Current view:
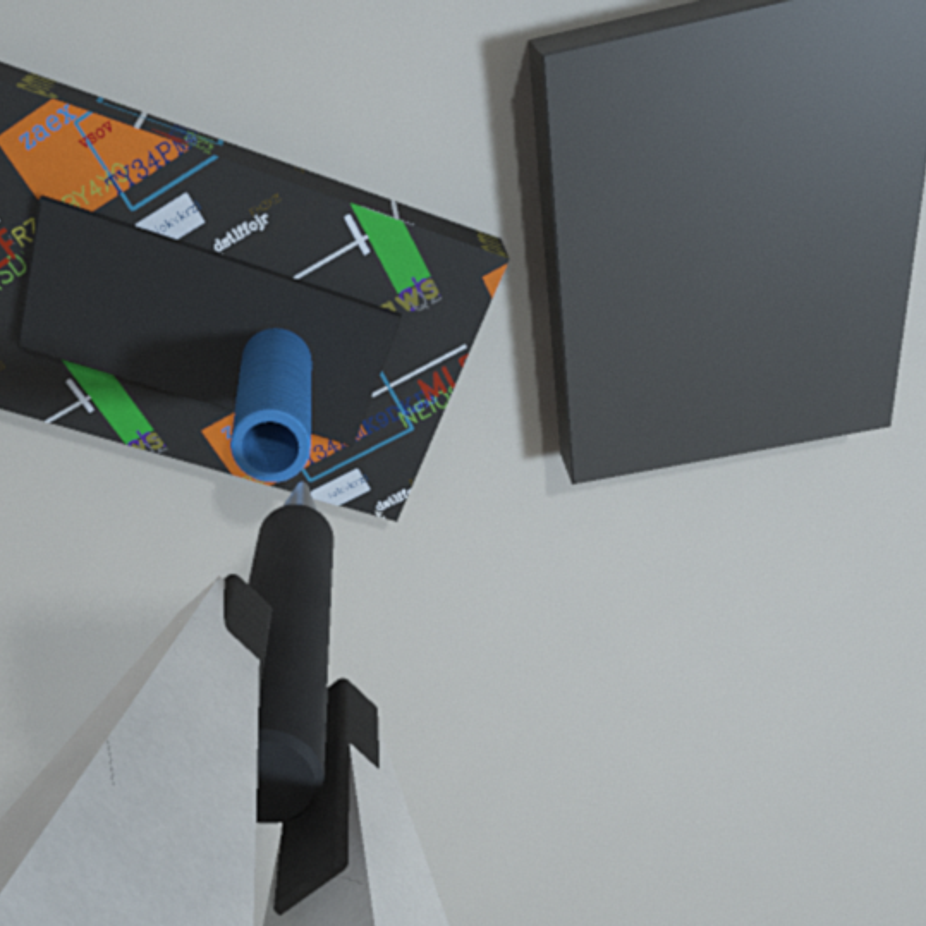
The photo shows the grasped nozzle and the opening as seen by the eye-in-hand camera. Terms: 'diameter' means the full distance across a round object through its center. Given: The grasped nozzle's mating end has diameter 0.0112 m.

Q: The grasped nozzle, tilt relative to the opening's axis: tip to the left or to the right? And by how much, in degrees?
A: 2 degrees right
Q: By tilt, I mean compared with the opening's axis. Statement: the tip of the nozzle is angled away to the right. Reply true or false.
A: true
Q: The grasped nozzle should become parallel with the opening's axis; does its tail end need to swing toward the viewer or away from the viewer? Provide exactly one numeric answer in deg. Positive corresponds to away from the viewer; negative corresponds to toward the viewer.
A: 10
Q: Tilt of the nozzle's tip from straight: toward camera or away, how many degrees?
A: Away, 10°
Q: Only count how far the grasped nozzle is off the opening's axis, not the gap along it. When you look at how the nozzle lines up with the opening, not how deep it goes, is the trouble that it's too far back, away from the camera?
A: Yes
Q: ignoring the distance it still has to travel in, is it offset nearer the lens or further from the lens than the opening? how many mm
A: further from the lens, 4 mm
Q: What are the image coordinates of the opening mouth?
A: x=270, y=447
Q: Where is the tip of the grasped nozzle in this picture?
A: x=302, y=487
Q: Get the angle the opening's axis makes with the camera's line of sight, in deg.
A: 27
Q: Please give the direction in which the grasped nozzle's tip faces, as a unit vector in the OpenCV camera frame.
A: [0.01, -0.48, 0.87]
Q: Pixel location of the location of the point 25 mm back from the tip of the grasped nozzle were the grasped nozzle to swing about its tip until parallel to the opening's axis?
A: x=301, y=553
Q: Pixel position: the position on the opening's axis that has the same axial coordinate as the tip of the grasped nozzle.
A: x=269, y=467
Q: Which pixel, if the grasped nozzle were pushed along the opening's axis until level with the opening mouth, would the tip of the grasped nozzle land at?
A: x=303, y=466
